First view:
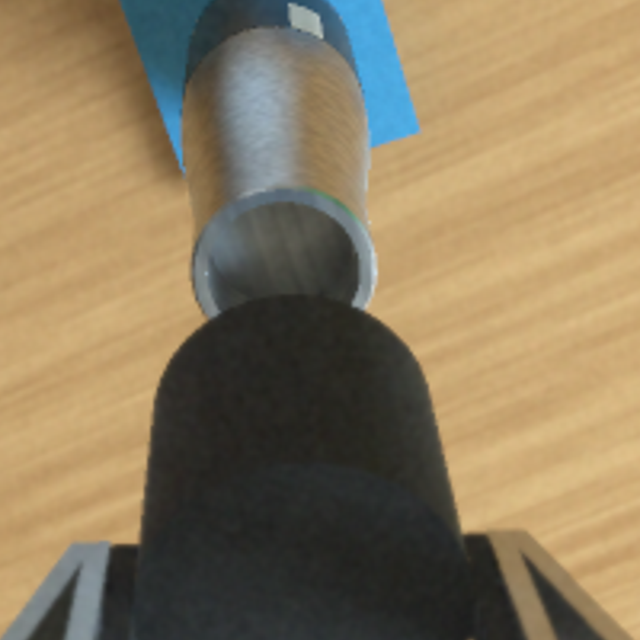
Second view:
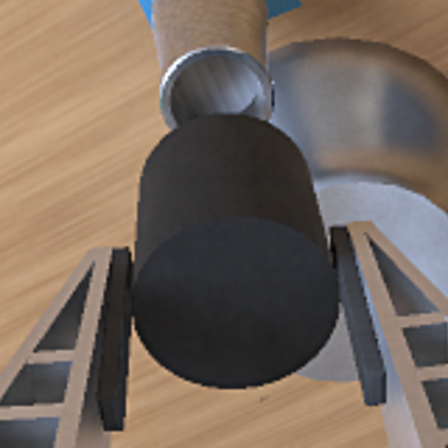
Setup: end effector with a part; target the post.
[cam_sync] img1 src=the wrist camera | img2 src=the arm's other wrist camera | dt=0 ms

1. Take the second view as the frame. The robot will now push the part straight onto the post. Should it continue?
Yes. It's lined up and straight, so guide it straight on.
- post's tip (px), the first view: (283, 274)
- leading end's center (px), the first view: (292, 421)
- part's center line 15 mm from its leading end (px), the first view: (299, 528)
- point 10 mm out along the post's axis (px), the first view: (286, 320)
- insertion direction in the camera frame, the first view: [-0.03, -0.45, 0.89]
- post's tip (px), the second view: (217, 100)
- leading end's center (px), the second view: (225, 191)
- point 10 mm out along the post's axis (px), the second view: (219, 129)
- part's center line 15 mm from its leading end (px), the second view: (231, 257)
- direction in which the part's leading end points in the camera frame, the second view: [-0.04, -0.42, 0.91]
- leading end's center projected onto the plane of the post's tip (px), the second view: (217, 100)
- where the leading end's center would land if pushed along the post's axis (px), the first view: (283, 274)
